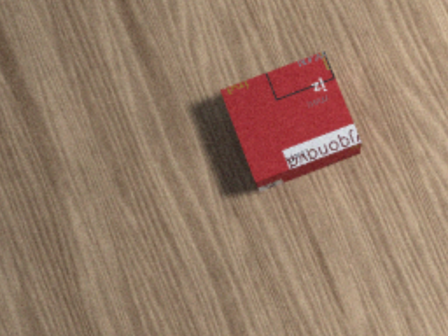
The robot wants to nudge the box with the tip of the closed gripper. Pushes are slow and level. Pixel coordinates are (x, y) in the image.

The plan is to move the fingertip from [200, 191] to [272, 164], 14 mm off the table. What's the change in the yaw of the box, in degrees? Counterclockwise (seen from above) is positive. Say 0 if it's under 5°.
10
